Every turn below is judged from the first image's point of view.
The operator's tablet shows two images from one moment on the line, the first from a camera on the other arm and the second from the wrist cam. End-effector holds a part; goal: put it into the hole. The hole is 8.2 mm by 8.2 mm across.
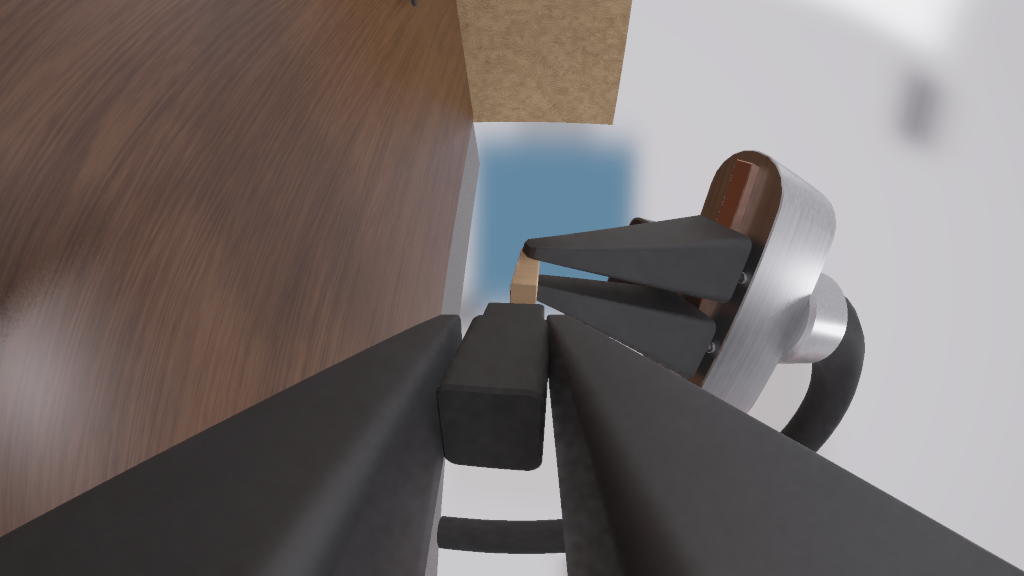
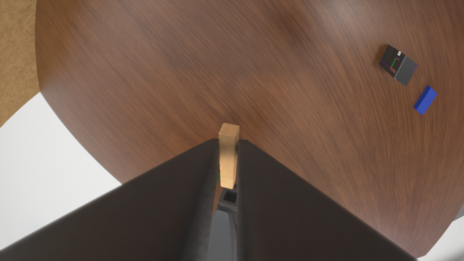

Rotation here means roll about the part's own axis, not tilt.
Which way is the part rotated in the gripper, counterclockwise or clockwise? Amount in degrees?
counterclockwise, 13°

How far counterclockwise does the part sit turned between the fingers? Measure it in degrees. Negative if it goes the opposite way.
13
